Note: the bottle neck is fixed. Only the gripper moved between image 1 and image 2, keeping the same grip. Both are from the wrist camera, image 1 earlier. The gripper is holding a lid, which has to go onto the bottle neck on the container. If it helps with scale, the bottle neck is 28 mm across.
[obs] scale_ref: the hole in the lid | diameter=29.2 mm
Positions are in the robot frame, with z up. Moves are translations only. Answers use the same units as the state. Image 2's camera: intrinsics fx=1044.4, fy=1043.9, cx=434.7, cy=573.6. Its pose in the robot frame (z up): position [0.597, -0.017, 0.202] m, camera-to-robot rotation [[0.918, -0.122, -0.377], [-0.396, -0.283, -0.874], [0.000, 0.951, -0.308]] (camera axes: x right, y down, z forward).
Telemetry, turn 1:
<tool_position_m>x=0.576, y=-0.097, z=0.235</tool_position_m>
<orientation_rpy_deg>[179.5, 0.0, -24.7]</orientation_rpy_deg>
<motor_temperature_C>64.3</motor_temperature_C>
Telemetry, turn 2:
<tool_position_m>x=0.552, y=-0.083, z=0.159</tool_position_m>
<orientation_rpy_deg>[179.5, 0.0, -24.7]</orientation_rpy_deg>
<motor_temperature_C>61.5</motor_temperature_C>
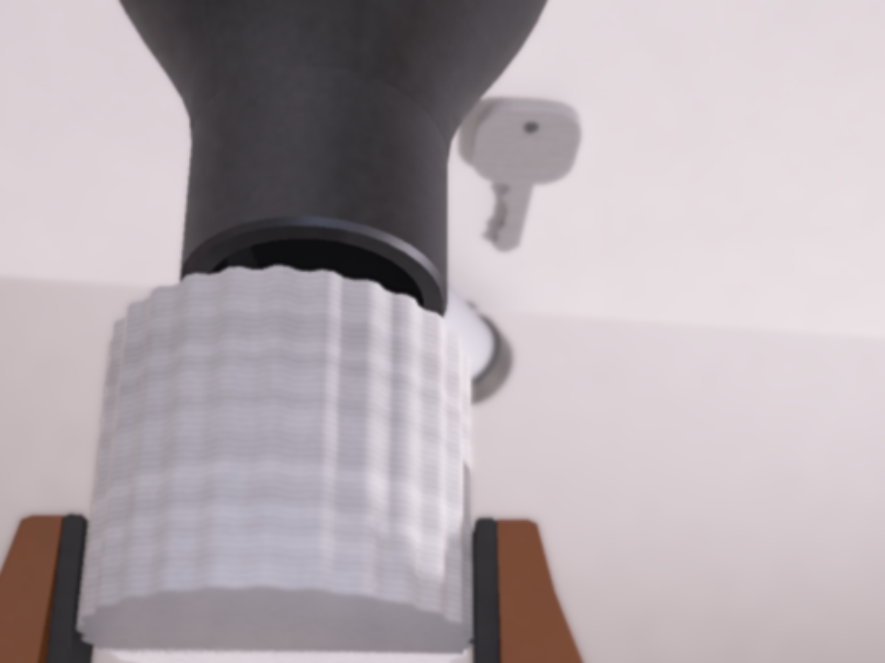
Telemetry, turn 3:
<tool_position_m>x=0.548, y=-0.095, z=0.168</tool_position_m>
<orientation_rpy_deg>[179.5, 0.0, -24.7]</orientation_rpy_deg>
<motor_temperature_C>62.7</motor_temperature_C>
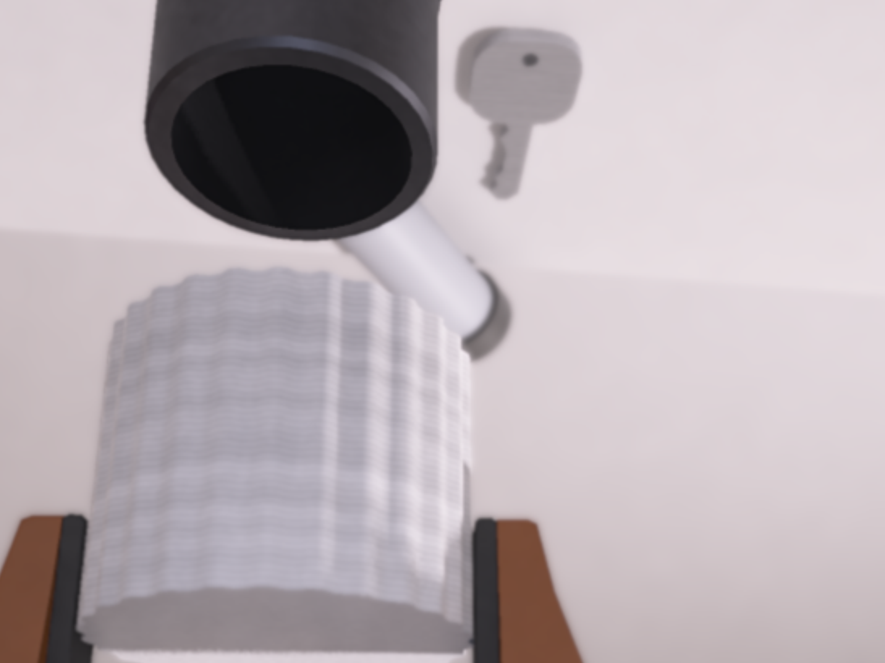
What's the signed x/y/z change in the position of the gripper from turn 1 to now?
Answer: x=-0.028, y=0.002, z=-0.067
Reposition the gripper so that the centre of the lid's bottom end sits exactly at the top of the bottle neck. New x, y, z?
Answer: x=0.552, y=-0.087, z=0.150
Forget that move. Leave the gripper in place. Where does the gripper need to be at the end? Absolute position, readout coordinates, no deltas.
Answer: x=0.548, y=-0.095, z=0.168
